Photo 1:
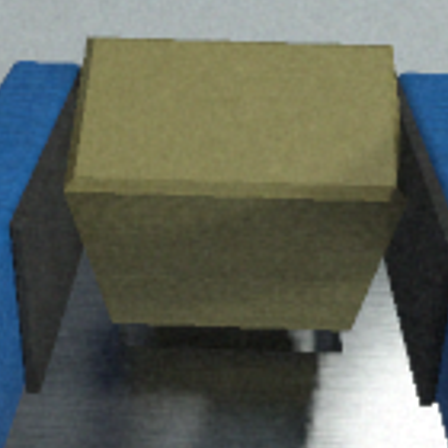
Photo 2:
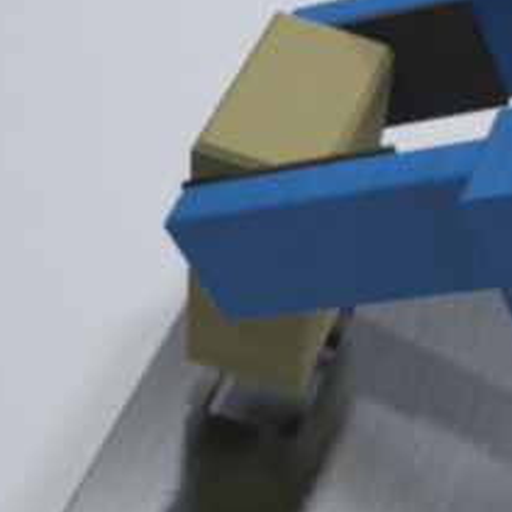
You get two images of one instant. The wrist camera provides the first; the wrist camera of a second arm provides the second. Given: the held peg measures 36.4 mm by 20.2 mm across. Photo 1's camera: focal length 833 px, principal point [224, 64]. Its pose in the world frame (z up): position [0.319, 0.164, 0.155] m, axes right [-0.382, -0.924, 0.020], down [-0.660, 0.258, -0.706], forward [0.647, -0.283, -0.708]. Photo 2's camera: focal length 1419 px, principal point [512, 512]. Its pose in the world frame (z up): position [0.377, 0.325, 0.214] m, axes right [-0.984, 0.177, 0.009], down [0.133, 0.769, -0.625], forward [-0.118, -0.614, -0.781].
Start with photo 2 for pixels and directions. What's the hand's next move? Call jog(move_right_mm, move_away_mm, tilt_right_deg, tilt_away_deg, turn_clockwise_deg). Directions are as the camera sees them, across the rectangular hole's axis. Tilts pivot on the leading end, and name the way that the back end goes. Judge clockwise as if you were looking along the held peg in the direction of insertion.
jog(0.0, 0.0, 0, 1, 0)
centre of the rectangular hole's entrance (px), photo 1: [231, 287]
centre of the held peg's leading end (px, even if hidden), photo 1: [232, 265]
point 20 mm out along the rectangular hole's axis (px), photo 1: [234, 243]
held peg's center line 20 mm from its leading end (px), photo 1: [234, 215]
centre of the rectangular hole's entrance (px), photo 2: [274, 350]
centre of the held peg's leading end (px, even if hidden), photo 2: [278, 311]
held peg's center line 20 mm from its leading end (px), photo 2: [286, 230]
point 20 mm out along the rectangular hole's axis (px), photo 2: [282, 274]
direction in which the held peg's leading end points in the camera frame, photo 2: [-0.19, 0.57, 0.80]
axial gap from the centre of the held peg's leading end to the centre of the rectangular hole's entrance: 10.6 mm
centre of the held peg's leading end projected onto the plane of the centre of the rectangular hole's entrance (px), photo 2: [274, 350]
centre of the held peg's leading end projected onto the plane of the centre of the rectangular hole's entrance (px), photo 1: [231, 287]

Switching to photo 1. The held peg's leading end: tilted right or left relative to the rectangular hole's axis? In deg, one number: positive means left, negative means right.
-1
